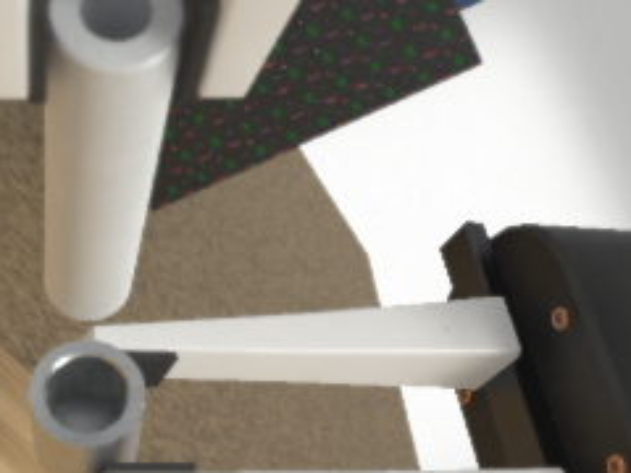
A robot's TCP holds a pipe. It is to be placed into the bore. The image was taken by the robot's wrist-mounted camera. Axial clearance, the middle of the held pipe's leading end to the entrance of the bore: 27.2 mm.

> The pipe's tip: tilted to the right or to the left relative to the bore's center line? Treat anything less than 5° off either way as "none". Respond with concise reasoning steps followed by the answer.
Tip at [87, 279]
50 mm back along its center line: [102, 137]
If it were straight, that would be at [91, 92]
The difference has a component of 11.9 px to the right
At about 7.6 px/mm, that's 11.9 / 7.6 = 1.6 mm
Its rear end leans asin(1.6 / 50) = 2° that way, so its tip points to the left
Final answer: none
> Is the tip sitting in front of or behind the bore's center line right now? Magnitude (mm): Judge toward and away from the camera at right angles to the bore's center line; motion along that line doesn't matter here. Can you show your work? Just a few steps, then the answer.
Tip at [87, 279], bore at [87, 391]
Gap along the axis ≈ 27.2 mm
Pushed straight in, it lands at [85, 350]
Its miss has a component of 41.5 px away from the viewer
Scale that way ≈ 4.79 px/mm
Offset = 41.5 / 4.79 = 8.7 mm
Final answer: behind, 8.7 mm
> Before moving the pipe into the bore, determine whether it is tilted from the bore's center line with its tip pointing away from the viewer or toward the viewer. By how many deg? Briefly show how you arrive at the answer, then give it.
If it were straight, the pipe would be seen about 30° from end-on
It's seen about 22° from end-on
Its rear end leans 30 - 22 = 8° toward the viewer, so its tip points away from the viewer
Final answer: away, 8°
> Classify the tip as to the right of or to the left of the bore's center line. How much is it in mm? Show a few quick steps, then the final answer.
Tip at [87, 279], bore at [87, 391]
Gap along the axis ≈ 27.2 mm
Pushed straight in, it lands at [85, 350]
Its miss has a component of 2.3 px to the left
Scale that way ≈ 5.25 px/mm
Offset = 2.3 / 5.25 = 0.4 mm
Final answer: left, 0.4 mm
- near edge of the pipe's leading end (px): [86, 320]
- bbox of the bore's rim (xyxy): [46, 354, 128, 430]
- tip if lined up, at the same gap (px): [89, 324]
